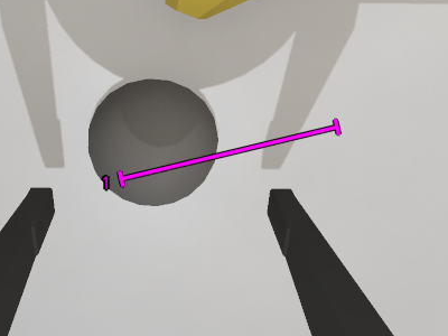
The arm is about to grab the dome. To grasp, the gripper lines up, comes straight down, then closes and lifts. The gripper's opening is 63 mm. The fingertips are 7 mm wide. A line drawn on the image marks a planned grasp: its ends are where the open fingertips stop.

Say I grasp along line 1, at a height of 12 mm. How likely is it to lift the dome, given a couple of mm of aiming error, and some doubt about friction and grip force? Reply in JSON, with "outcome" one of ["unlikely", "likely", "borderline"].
{"outcome": "unlikely"}
